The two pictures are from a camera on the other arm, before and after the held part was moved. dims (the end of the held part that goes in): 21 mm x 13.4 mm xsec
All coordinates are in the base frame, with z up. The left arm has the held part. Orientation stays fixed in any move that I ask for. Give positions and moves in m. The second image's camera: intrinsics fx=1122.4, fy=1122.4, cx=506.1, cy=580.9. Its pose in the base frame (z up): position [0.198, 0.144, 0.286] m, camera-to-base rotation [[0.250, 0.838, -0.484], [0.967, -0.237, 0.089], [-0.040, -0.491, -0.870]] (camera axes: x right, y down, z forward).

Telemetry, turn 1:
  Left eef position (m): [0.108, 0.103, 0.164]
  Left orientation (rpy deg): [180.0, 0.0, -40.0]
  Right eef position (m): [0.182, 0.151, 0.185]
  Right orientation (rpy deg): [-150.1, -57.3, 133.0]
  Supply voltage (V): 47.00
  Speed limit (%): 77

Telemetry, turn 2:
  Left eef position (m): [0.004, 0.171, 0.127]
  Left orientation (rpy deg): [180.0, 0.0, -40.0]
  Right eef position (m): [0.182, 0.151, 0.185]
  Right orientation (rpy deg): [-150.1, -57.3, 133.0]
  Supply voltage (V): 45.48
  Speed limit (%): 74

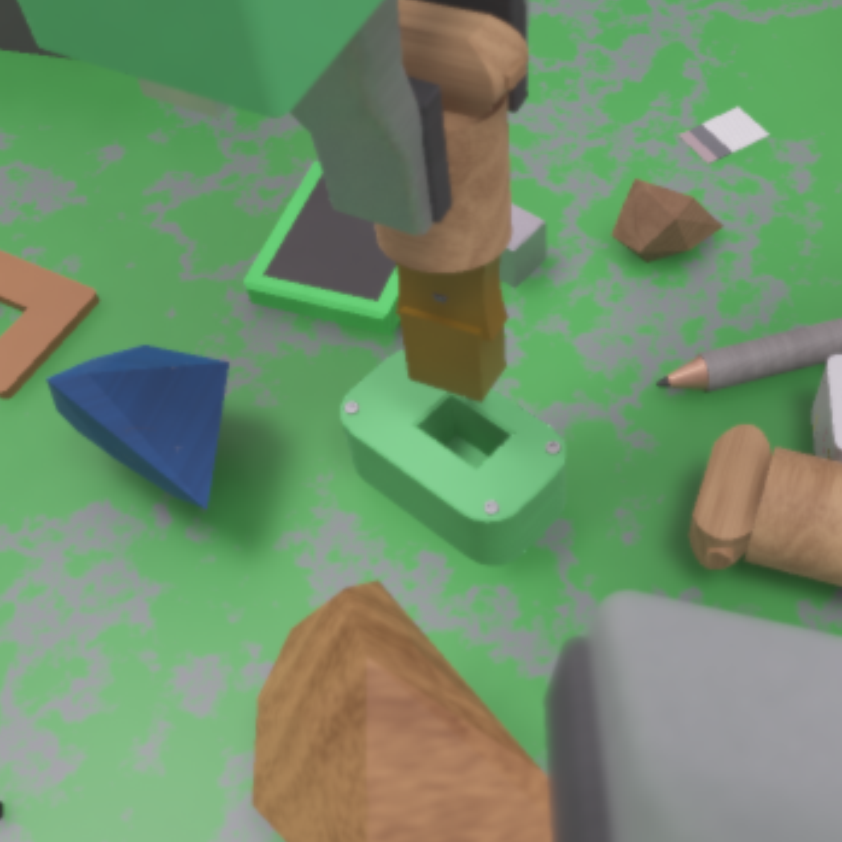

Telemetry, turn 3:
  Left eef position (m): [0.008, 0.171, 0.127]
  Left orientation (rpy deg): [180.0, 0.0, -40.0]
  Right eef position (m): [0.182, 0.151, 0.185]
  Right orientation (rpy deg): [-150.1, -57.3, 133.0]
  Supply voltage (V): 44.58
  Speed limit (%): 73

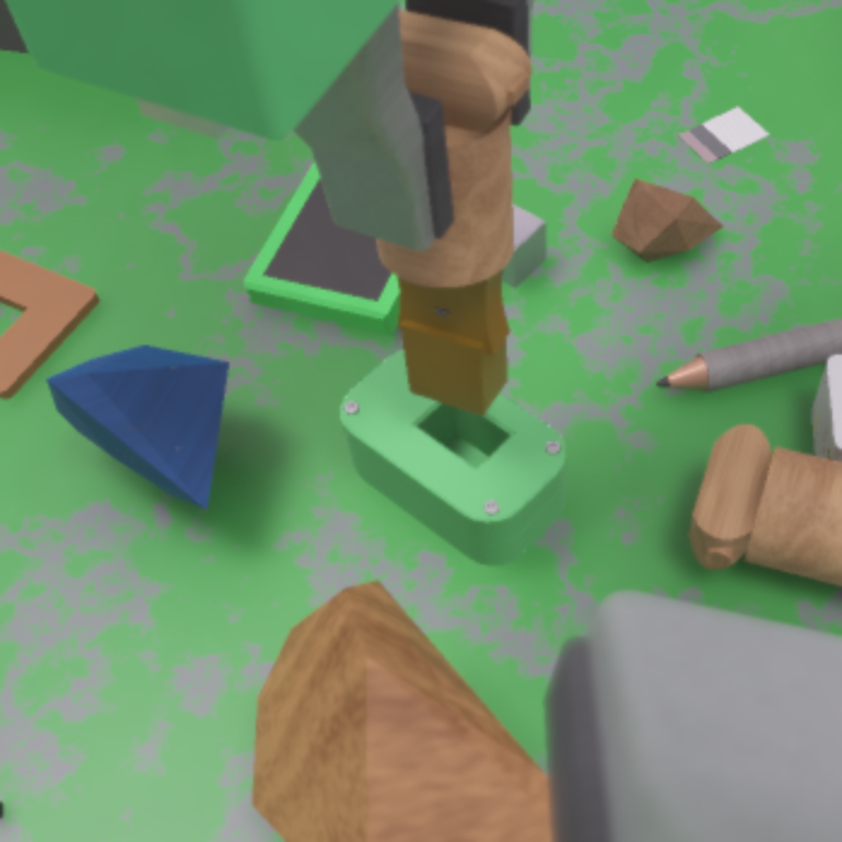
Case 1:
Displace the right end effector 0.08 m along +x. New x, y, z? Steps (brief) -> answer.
Now at [0.182, 0.151, 0.185]
Move by [0.080, 0.000, 0.000]
x: 0.182 + 0.080 = 0.262
y: 0.151 + 0.000 = 0.151
z: 0.185 + 0.000 = 0.185
Answer: [0.262, 0.151, 0.185]
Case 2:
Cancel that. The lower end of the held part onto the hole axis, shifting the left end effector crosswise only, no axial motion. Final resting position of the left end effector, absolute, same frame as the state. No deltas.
[0.008, 0.171, 0.127]
